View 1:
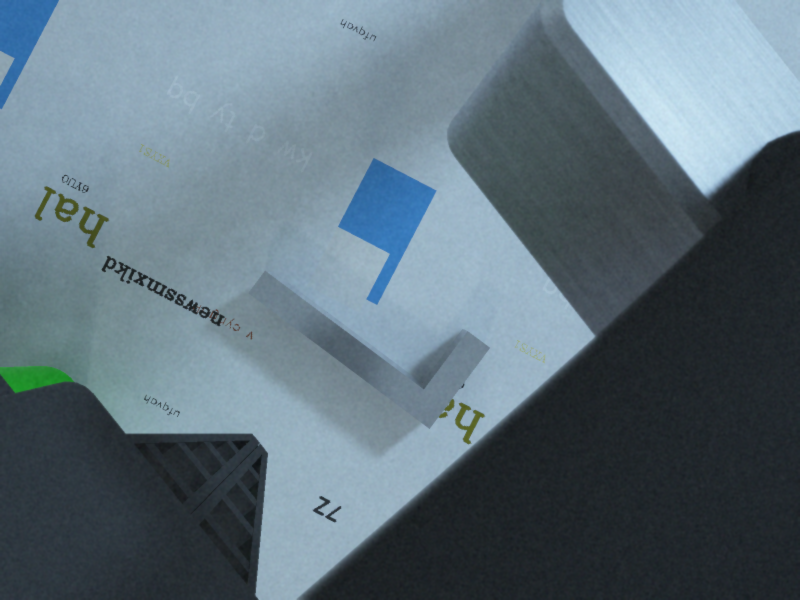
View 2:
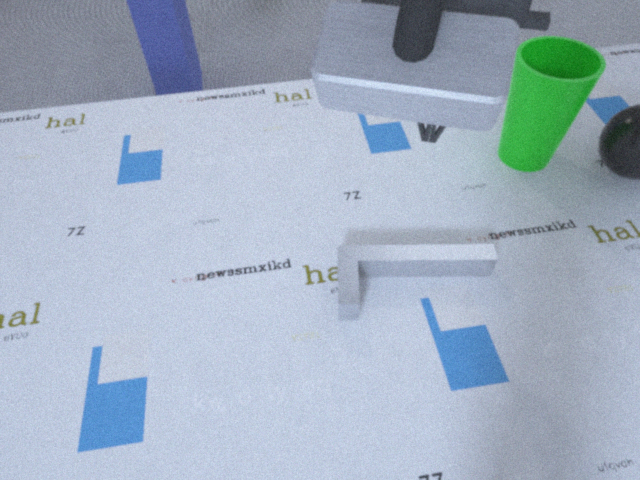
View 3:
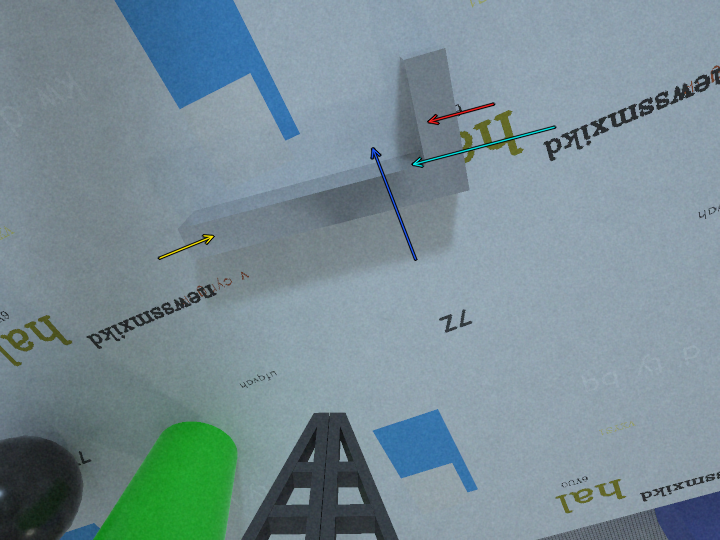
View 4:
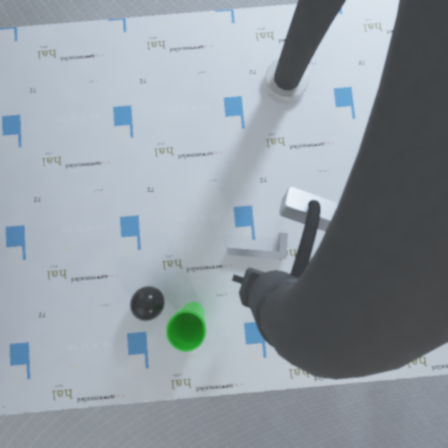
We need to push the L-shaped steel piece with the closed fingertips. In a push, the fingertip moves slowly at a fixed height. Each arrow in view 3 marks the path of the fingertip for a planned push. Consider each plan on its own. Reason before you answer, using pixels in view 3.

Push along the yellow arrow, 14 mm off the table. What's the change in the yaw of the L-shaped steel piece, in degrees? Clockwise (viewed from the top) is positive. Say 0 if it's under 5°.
Center of mass: (347, 179)
Path: (159, 258) to (212, 236)
The line of the push goes through the center of mass.
That leaves almost no lever to turn it.
Answer: 0

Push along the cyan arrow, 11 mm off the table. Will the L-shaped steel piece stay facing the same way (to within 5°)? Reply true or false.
Center of mass: (347, 179)
Path: (554, 127) to (413, 164)
Looking along the push, its line passes 1 mm left of the center of mass.
That leaves almost no lever to turn it.
Answer: true
